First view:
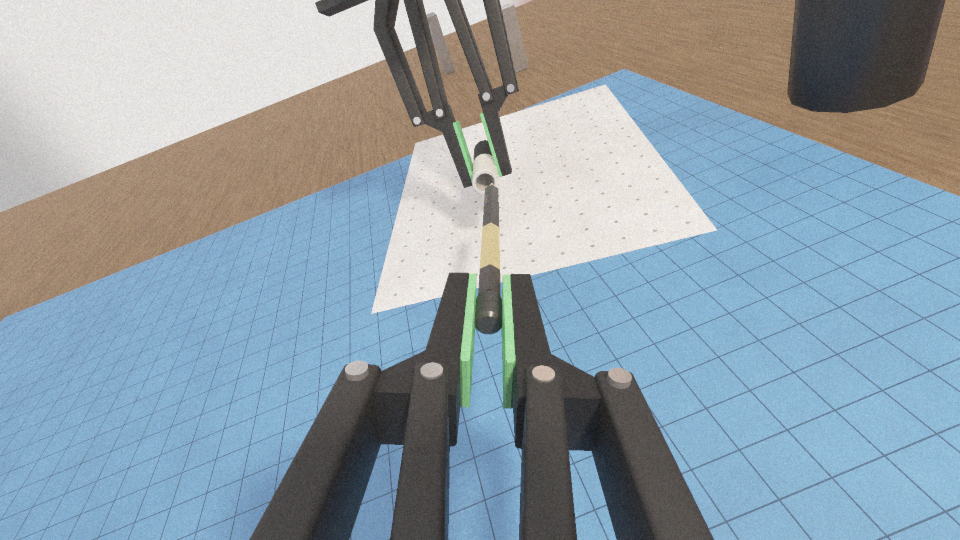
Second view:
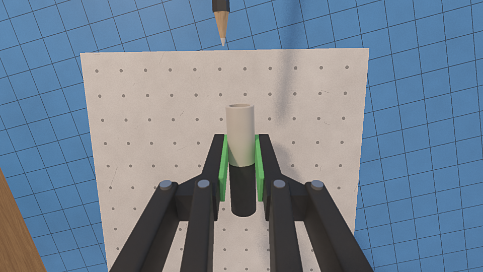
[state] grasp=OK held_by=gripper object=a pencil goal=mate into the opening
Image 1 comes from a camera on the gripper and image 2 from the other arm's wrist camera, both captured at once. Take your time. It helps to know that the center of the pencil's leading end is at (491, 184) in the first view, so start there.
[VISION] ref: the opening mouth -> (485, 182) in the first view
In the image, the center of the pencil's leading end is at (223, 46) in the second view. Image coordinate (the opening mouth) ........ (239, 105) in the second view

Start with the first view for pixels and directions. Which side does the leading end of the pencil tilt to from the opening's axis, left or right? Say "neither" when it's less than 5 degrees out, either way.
neither

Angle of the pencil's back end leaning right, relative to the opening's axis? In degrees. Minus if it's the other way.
-1

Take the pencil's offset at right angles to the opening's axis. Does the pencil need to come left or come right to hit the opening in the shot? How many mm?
Left, 3.7 mm

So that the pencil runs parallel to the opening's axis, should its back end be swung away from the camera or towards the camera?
away

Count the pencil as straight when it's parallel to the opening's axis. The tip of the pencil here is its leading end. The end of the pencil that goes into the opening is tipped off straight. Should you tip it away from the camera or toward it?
toward

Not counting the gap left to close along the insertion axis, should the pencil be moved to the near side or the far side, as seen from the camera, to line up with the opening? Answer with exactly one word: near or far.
far
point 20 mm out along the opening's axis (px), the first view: (485, 195)
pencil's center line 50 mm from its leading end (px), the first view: (491, 217)
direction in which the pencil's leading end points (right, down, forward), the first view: [0.03, -0.46, 0.89]
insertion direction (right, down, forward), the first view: [0.01, -0.52, 0.86]
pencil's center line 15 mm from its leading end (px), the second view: (221, 9)
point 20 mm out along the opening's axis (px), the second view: (238, 66)
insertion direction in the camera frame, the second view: [0.04, 0.96, 0.29]
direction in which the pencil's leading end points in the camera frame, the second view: [0.04, 0.93, 0.36]
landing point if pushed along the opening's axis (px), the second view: (226, 108)
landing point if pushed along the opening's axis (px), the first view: (491, 166)
